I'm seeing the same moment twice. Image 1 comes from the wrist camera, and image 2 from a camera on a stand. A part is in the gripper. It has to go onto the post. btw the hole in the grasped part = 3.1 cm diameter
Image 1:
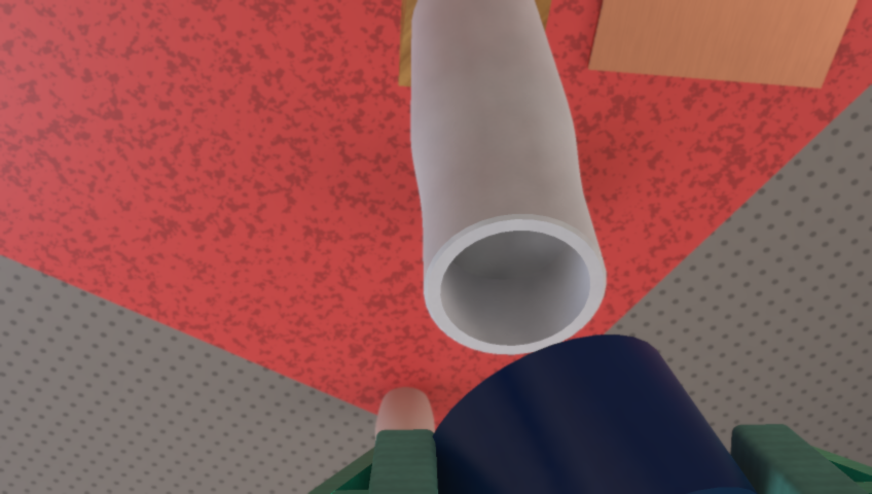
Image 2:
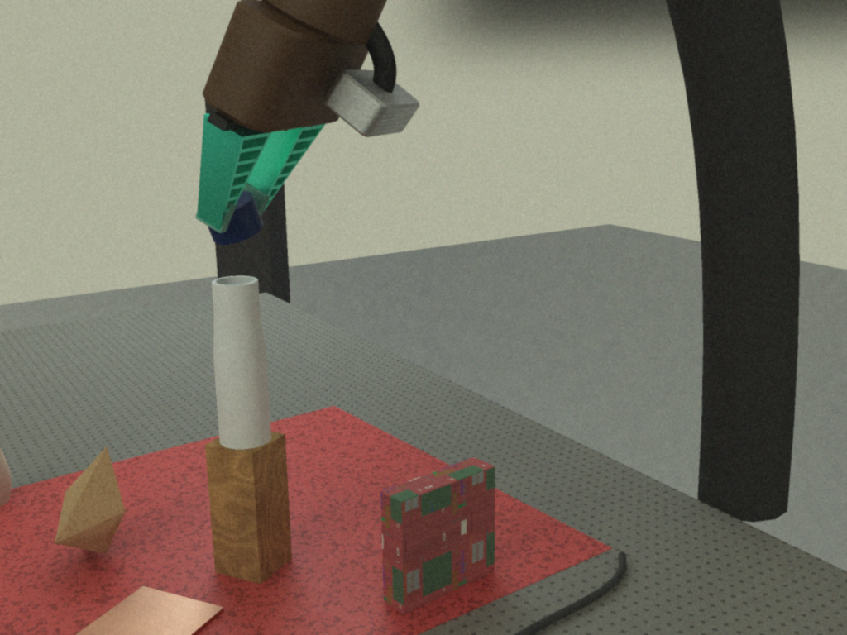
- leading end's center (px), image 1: (546, 422)
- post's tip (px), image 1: (515, 291)
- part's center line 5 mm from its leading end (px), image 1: (564, 455)
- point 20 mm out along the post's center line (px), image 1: (528, 380)
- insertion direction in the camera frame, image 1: [-0.02, -0.60, 0.80]
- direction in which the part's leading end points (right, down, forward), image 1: [-0.34, -0.66, 0.67]
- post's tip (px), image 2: (234, 280)
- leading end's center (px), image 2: (238, 232)
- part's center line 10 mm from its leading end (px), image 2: (233, 218)
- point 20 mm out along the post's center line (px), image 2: (232, 250)
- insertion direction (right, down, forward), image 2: [0.01, 0.97, 0.26]
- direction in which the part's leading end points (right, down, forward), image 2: [0.24, 0.84, 0.49]
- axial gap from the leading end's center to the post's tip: 32.3 mm
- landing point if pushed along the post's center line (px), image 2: (241, 281)
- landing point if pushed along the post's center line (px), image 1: (520, 266)
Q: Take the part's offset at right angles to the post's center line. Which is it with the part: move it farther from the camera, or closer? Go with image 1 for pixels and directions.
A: Move it farther from the camera, 5.1 mm.
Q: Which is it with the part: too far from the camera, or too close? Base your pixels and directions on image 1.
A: Too close to the camera, 5.1 mm.
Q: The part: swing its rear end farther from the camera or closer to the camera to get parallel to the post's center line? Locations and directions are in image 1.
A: closer
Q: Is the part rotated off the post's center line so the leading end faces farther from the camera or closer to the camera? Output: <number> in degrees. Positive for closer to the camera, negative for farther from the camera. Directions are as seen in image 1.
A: 11
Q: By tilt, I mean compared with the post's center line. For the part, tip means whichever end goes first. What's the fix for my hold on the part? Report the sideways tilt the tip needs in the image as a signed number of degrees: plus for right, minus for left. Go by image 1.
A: 17°
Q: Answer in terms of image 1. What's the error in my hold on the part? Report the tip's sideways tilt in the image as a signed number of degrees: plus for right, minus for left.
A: -17°
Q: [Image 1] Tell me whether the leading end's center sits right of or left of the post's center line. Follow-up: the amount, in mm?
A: right, 1.5 mm
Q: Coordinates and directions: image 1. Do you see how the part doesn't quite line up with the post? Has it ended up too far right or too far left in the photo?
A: It's ended up too far right.
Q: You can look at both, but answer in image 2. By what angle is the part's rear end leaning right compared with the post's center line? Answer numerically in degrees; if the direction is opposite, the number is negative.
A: -16
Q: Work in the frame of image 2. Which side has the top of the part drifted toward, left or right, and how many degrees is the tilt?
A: Left, 16°
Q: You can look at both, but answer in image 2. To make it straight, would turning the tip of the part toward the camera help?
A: Yes
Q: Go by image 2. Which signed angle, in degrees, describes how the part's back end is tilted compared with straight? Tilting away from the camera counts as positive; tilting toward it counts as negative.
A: -13°
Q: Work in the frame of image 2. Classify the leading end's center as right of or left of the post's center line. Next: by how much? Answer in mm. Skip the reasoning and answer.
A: right, 4.2 mm
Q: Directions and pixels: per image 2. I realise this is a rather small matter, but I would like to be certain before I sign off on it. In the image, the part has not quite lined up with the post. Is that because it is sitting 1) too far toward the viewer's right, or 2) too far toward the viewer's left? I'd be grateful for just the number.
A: 1
